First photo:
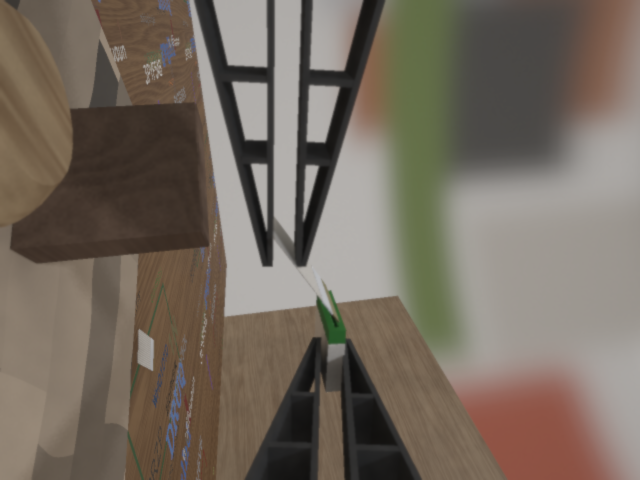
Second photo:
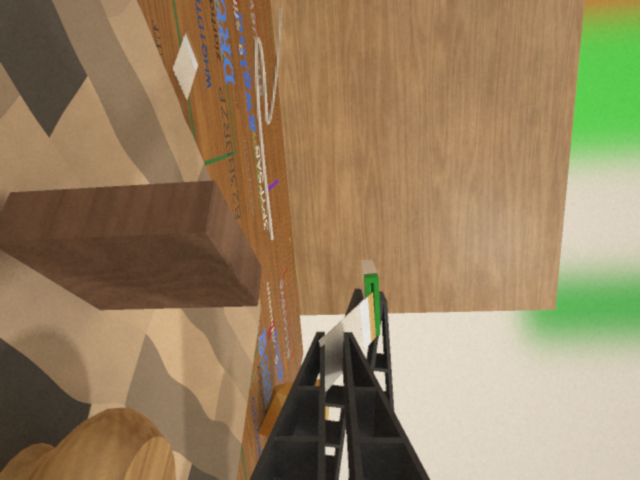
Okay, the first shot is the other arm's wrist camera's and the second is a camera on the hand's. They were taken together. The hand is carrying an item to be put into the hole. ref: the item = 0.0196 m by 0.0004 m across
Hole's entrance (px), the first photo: (330, 309)
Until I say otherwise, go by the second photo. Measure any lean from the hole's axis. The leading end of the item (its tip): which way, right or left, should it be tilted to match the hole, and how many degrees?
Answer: Left, 34°
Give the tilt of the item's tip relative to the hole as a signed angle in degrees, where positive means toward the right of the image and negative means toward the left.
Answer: +34°
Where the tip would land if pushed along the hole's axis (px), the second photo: (372, 311)
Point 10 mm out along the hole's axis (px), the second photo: (375, 317)
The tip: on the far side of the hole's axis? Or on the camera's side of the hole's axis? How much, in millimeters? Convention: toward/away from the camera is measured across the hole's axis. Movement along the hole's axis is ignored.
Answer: Far side, 1.7 mm
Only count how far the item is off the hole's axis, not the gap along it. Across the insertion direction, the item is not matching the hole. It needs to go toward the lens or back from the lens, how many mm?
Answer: Toward the lens, 1.7 mm.
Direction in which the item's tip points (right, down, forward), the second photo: [0.56, -0.33, 0.76]
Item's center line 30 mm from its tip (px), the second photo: (331, 357)
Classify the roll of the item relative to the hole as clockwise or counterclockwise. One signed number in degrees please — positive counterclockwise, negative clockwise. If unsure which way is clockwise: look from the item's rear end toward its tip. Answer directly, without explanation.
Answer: 0
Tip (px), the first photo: (331, 302)
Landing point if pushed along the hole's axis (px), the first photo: (331, 311)
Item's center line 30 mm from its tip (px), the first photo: (281, 236)
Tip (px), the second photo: (373, 315)
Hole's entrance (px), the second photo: (372, 307)
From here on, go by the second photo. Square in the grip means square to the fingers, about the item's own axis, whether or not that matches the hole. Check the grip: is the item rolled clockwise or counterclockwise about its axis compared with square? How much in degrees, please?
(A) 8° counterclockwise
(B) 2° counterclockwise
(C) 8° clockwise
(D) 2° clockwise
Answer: A
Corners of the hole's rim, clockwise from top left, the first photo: (323, 293), (326, 293), (338, 326), (334, 326)
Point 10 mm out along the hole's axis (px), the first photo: (331, 282)
